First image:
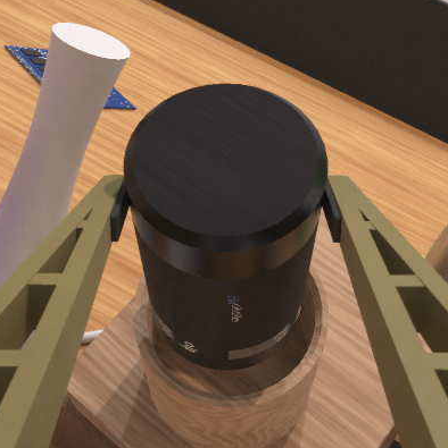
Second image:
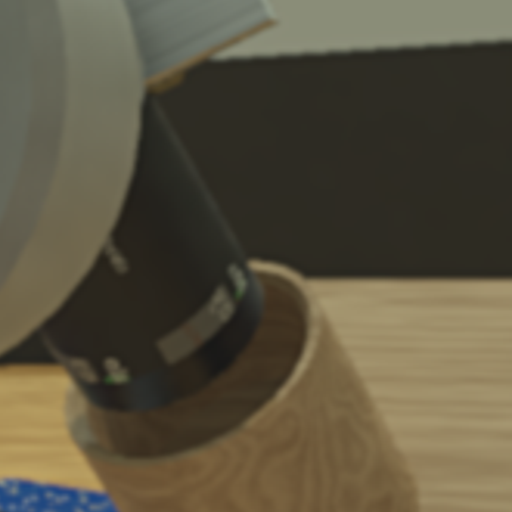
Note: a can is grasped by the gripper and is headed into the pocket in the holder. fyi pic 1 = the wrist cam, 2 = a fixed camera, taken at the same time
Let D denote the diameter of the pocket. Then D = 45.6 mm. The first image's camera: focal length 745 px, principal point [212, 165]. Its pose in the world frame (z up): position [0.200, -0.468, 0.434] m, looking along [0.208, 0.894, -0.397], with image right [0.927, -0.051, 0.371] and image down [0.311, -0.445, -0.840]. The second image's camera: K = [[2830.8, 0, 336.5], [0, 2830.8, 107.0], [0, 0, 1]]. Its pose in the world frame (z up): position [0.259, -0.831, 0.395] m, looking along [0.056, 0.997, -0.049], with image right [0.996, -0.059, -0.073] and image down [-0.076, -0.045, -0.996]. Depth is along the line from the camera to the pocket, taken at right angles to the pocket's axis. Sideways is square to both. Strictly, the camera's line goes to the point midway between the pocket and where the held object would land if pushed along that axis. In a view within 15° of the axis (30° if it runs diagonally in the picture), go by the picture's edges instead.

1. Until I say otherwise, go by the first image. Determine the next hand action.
It's lined up and straight, so slide it straight in.
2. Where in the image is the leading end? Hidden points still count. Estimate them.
[226, 300]
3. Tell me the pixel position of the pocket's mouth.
[230, 309]
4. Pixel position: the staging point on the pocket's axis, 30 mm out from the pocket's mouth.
[231, 257]
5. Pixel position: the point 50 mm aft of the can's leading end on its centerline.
[225, 199]
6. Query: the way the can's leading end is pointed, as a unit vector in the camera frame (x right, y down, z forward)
[0.02, 0.56, 0.82]
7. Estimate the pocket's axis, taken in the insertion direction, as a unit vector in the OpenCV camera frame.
[0.01, 0.57, 0.82]
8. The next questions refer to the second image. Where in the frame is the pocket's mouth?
[191, 361]
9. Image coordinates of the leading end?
[172, 342]
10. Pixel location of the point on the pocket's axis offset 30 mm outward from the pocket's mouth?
[121, 245]
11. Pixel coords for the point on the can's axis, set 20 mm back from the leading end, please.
[125, 264]
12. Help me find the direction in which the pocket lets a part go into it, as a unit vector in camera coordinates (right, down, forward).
[0.39, 0.74, 0.54]
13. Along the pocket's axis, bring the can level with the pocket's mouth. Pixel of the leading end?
[185, 363]
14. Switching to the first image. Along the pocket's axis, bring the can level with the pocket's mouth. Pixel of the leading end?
[226, 309]
